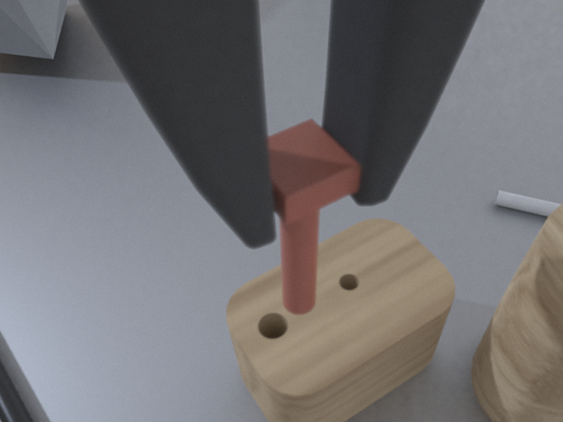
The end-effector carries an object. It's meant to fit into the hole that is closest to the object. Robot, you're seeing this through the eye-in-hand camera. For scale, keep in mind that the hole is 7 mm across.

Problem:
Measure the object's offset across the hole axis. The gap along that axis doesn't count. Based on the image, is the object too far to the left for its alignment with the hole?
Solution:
No

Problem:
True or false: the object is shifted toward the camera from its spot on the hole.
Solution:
True

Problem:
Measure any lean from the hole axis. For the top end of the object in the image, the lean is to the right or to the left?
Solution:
right

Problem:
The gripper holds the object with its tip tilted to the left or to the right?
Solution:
The tip is tilted to the left.

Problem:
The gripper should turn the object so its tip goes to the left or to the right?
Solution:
So the tip goes to the right.
